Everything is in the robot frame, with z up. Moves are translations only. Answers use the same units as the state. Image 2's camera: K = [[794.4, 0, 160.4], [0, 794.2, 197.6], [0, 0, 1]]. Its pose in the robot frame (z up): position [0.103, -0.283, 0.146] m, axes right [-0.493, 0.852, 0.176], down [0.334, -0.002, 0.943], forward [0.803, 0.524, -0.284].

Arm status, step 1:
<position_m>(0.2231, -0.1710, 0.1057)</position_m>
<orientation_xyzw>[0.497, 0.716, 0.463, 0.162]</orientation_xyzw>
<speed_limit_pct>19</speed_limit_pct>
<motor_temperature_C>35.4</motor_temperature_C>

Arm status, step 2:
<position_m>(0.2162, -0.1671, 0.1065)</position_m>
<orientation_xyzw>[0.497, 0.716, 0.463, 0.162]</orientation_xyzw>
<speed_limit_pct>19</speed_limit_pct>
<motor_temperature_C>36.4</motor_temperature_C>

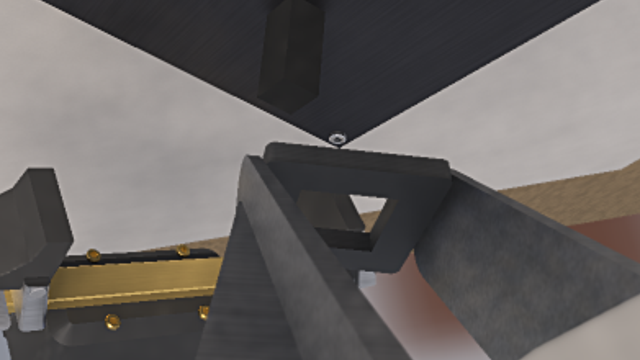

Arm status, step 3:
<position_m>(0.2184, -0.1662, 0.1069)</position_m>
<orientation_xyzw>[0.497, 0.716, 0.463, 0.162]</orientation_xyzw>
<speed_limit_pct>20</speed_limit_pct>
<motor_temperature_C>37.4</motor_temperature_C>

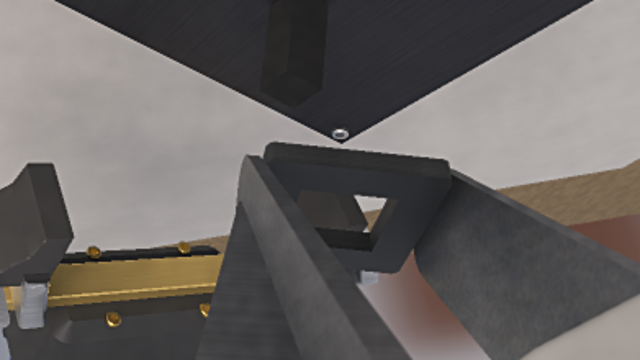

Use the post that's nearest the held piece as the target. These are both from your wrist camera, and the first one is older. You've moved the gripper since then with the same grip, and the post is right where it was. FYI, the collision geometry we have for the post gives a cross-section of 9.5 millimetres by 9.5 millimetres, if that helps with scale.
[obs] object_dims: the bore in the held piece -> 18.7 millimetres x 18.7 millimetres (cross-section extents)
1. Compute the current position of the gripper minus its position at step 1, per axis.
(-0.0047, 0.0048, 0.0012)

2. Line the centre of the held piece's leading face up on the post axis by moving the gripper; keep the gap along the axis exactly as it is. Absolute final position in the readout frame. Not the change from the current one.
(0.2226, -0.1765, 0.1027)

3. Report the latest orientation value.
[0.497, 0.716, 0.463, 0.162]

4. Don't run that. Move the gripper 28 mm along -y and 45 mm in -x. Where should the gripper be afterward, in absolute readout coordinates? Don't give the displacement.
(0.1734, -0.1942, 0.1069)
